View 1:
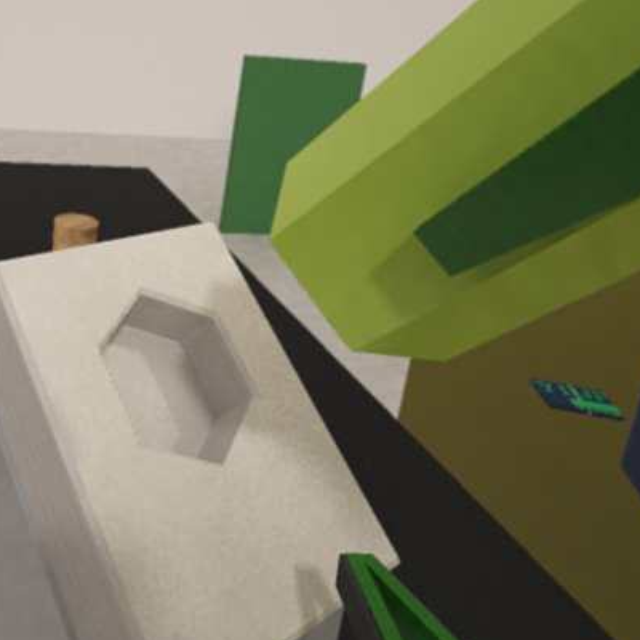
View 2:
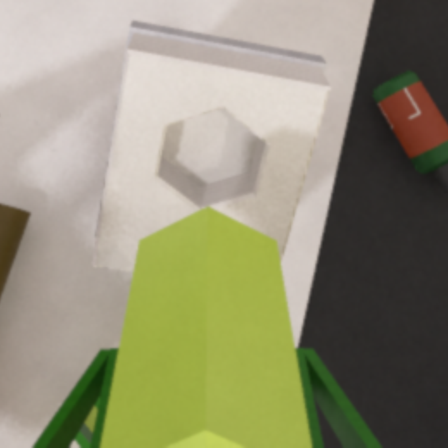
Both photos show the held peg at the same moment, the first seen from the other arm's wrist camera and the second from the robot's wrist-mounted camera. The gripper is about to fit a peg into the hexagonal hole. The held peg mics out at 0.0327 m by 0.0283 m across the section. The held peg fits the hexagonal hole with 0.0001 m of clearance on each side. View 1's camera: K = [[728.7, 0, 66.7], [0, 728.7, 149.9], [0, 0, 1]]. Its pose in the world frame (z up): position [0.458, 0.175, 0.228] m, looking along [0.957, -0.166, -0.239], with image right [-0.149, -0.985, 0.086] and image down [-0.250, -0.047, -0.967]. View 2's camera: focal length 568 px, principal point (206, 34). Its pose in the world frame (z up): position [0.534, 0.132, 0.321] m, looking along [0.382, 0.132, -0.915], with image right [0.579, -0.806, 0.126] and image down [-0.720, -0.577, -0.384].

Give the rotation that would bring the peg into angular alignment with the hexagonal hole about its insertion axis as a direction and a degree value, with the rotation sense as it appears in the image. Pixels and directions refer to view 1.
clockwise 11 deg
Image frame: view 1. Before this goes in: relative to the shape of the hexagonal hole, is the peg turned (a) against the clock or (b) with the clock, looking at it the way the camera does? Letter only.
a
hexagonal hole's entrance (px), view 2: (211, 161)
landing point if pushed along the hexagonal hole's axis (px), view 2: (207, 162)
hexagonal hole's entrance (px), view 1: (182, 373)
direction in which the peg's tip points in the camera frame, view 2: [0.01, -0.30, 0.95]
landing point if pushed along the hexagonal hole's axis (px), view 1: (180, 377)
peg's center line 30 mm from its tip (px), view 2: (206, 398)
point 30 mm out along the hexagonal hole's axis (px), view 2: (212, 226)
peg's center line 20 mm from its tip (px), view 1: (474, 183)
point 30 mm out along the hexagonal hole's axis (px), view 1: (290, 301)
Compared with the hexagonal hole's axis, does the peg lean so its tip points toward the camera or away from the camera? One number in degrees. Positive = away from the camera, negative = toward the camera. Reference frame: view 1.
0
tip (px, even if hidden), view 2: (208, 269)
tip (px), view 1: (355, 261)
